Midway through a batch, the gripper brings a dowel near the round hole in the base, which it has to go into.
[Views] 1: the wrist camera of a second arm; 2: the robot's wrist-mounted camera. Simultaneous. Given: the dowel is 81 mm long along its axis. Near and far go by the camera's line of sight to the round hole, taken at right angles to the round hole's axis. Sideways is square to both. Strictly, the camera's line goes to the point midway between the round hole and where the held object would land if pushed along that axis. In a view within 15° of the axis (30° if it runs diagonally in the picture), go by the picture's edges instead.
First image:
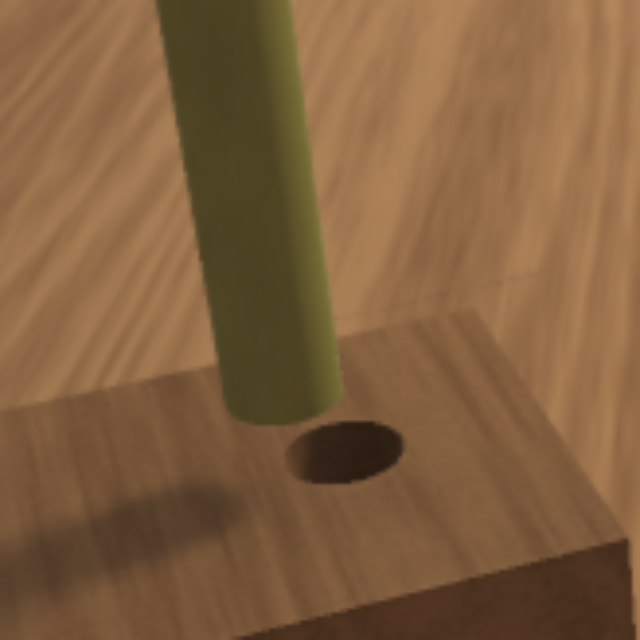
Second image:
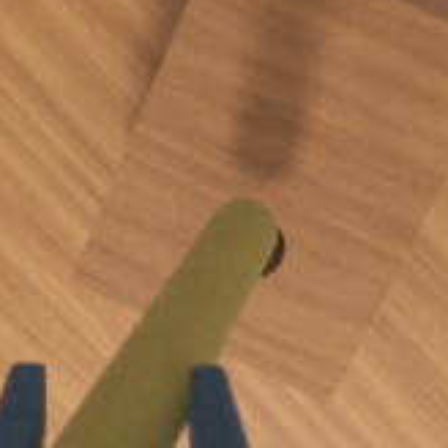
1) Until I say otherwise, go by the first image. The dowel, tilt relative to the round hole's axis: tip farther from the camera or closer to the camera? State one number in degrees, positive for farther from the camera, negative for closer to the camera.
1.8

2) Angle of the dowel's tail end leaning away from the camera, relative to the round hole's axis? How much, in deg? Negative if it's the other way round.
-1.8

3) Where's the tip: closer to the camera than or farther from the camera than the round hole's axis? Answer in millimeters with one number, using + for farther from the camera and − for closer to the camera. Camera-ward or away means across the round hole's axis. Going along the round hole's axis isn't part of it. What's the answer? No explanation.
-2.5

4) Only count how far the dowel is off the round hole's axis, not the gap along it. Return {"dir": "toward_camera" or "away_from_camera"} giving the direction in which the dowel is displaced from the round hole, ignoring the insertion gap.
{"dir": "toward_camera"}

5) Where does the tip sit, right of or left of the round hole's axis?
Left
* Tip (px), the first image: (283, 394)
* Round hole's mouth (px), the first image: (343, 451)
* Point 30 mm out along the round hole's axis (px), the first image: (294, 137)
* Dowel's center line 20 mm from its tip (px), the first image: (251, 181)
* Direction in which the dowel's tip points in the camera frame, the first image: [0.04, 0.83, 0.55]
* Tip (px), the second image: (243, 231)
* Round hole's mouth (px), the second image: (250, 245)
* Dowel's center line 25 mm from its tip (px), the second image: (208, 290)
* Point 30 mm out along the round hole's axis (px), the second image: (218, 318)
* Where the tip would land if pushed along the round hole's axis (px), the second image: (251, 215)
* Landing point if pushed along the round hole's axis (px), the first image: (297, 473)
